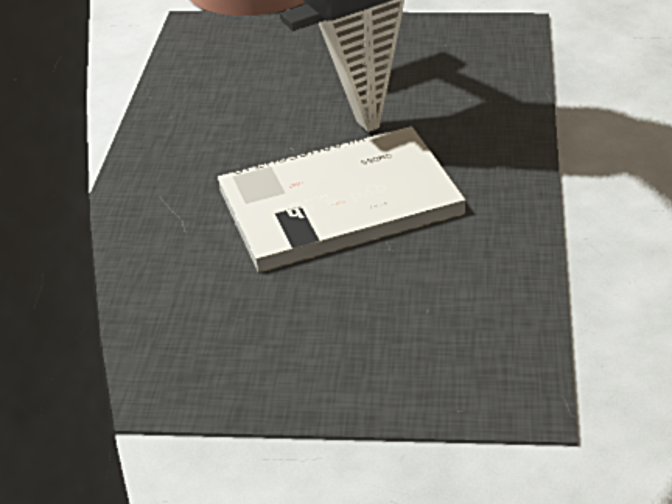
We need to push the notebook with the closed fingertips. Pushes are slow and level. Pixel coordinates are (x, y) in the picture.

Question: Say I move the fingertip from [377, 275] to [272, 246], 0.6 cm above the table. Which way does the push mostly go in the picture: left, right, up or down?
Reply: left

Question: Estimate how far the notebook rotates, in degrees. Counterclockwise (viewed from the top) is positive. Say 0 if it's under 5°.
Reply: -15
